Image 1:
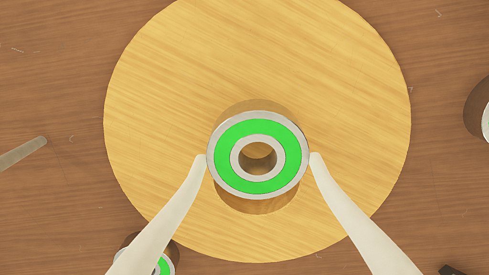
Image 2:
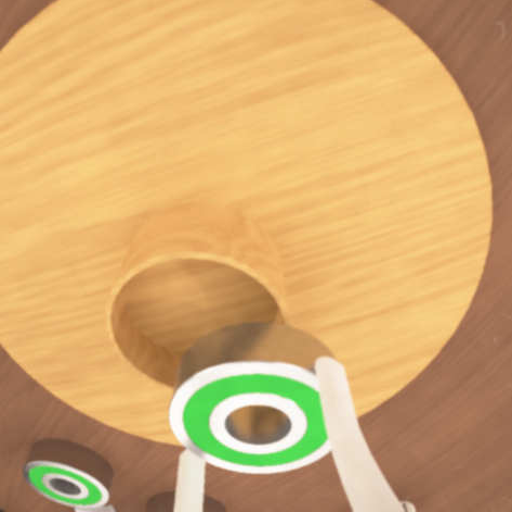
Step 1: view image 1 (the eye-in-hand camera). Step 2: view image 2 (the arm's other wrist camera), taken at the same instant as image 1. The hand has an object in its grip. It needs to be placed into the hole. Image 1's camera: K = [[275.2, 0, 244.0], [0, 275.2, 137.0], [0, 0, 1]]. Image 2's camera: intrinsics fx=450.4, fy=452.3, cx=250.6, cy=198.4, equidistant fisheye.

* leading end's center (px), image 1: (256, 143)
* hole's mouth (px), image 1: (256, 179)
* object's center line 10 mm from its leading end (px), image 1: (257, 154)
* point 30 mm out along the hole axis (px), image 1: (256, 220)
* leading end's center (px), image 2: (259, 385)
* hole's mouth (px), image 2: (196, 333)
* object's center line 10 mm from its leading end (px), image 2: (258, 414)
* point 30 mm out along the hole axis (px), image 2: (185, 432)
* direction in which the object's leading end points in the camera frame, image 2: [0.04, -0.38, 0.92]
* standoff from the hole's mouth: 4 mm
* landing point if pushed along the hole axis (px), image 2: (258, 375)
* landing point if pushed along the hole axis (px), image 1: (256, 140)
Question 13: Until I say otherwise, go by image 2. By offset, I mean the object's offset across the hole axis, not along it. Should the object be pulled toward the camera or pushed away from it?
pulled
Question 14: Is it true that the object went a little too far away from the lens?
Yes
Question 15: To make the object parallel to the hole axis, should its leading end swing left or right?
left
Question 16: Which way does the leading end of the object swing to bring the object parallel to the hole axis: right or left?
left
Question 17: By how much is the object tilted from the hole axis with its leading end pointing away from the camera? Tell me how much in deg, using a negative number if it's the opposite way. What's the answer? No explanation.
1
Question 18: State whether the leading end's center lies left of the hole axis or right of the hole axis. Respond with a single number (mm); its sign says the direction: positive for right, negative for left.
16
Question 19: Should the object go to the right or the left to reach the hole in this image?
The left
